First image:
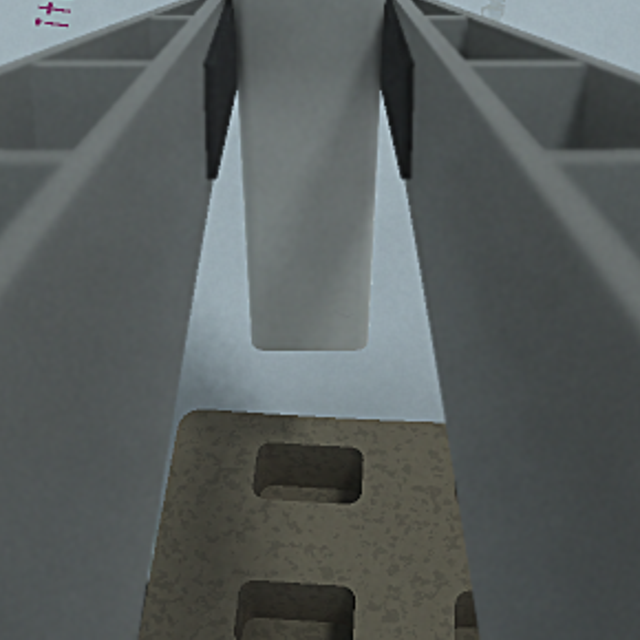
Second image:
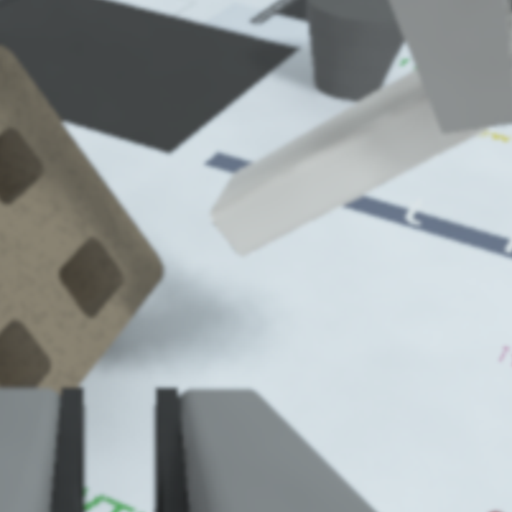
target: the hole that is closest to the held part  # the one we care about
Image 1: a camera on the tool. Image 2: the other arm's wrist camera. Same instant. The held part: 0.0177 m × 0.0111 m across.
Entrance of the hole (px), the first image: (308, 472)
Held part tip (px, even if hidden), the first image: (309, 325)
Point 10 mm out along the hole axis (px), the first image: (308, 441)
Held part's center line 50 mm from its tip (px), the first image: (309, 62)
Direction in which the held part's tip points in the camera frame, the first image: [0.00, 0.82, 0.58]
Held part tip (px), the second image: (236, 215)
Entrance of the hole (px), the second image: (91, 276)
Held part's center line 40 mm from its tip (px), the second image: (416, 117)
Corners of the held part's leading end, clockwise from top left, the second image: (233, 174), (263, 214), (240, 258), (208, 216)
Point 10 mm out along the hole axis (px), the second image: (126, 257)
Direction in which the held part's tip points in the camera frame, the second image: [-0.71, 0.40, 0.58]
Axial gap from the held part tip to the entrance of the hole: 37 mm
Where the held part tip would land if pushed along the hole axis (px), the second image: (101, 289)
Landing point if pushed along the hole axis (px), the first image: (310, 456)

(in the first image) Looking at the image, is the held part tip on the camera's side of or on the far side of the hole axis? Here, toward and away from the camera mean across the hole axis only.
Far side

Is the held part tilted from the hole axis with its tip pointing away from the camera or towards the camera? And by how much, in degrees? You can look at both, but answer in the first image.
0 degrees

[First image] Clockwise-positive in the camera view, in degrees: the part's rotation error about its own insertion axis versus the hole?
-4°

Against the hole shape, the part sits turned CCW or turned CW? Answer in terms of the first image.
CCW
